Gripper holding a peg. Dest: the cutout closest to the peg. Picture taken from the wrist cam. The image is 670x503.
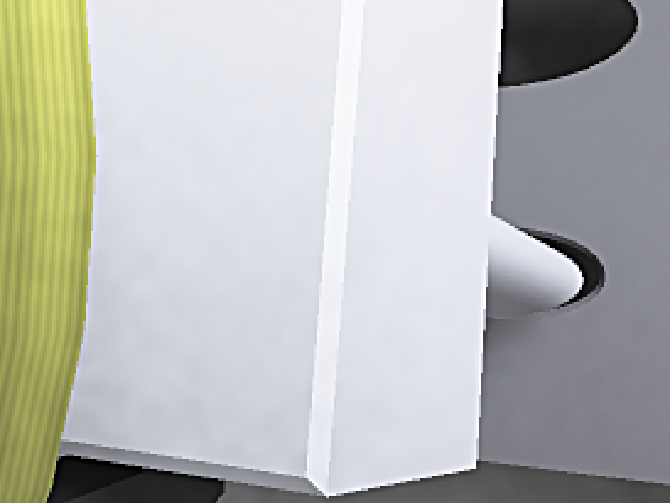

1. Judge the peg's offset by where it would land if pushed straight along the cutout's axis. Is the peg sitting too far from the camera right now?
No
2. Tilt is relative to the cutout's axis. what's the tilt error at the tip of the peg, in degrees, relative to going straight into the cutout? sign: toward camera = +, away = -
-7°
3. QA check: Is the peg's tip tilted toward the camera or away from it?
The tip is tilted 7° away from the camera.
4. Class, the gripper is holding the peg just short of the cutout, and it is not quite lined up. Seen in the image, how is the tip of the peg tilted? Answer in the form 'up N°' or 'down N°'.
down 7°
